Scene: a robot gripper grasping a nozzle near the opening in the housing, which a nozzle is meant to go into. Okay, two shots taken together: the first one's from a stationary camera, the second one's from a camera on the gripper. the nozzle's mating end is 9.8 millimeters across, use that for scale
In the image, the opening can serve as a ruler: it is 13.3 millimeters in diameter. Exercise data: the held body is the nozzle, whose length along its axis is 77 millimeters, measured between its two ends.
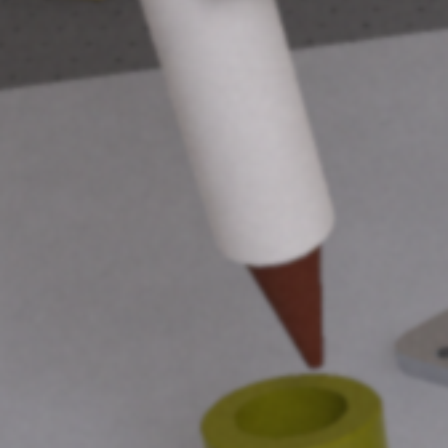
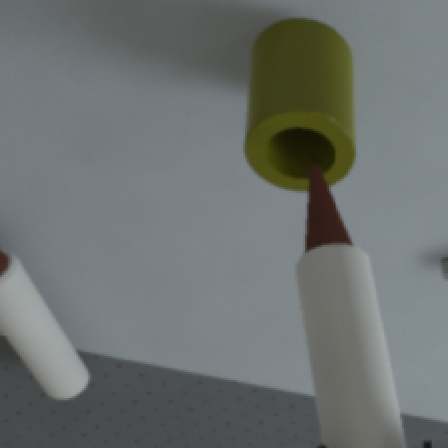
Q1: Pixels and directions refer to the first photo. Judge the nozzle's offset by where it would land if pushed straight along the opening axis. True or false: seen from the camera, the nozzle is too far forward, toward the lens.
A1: True

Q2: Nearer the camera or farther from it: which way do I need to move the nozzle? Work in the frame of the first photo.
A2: Farther from it.

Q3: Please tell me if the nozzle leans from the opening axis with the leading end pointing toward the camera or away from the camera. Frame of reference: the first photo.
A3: Away

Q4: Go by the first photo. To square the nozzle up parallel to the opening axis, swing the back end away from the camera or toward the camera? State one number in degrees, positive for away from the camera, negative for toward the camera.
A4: 13
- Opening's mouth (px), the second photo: (300, 154)
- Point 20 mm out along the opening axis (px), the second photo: (298, 234)
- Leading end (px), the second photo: (314, 168)

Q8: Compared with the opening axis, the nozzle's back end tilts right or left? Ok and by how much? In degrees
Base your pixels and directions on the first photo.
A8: Left, 6°
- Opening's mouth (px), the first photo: (291, 412)
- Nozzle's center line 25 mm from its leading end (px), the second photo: (336, 289)
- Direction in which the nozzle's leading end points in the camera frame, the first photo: [0.10, 0.76, 0.64]
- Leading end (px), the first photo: (315, 364)
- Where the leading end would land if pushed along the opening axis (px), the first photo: (322, 412)

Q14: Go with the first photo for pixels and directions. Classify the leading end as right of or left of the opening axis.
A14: Right

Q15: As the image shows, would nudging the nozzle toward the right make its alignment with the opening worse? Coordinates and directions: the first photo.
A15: Yes
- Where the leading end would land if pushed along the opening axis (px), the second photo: (314, 144)
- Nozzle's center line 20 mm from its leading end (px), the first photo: (275, 228)

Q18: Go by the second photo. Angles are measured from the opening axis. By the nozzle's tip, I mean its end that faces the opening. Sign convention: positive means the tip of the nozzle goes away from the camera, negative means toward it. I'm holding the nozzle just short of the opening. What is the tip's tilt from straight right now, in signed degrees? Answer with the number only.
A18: -11

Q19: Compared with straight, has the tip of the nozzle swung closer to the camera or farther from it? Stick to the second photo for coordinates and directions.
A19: closer

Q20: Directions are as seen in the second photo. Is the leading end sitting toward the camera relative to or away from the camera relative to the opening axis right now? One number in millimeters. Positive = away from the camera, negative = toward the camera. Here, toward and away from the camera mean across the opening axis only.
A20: -3
